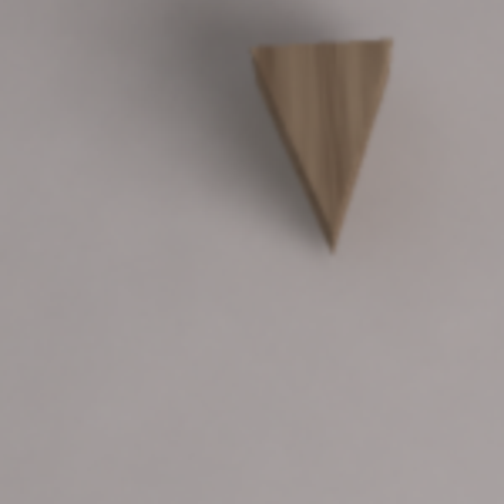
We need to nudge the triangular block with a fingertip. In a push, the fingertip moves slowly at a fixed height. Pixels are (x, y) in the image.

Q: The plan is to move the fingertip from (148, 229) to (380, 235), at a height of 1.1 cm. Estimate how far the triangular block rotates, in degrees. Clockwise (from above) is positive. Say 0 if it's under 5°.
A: -36
